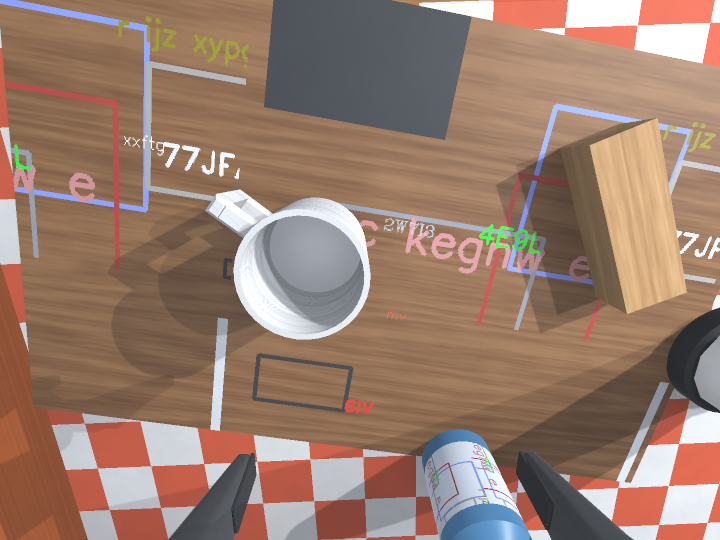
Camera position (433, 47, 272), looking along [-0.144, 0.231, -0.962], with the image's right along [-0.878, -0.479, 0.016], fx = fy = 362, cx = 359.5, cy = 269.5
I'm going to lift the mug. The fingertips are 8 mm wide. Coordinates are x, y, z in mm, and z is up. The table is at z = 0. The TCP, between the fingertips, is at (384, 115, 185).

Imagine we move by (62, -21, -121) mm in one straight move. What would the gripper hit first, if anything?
The mug

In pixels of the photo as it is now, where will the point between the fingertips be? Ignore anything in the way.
(294, 231)

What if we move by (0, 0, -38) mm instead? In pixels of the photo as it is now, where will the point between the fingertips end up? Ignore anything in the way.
(378, 387)

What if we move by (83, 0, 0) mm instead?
(111, 342)
